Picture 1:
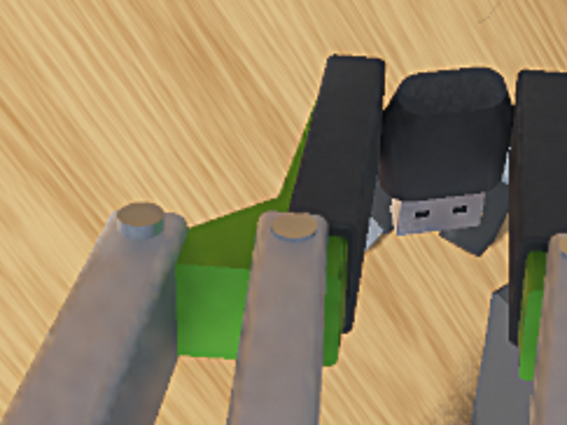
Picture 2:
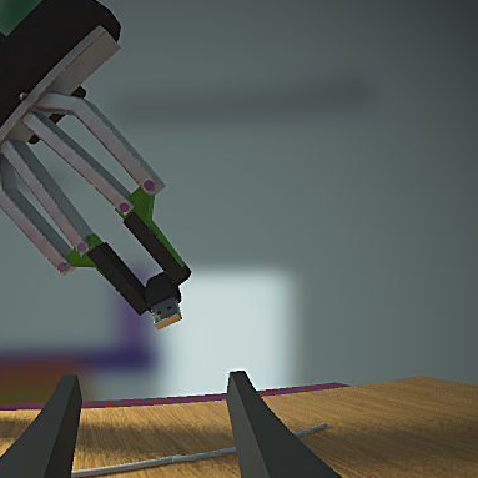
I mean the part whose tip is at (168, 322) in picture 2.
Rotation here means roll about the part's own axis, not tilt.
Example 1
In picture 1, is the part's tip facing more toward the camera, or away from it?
Away

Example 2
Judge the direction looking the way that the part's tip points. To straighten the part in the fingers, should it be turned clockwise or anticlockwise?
Clockwise
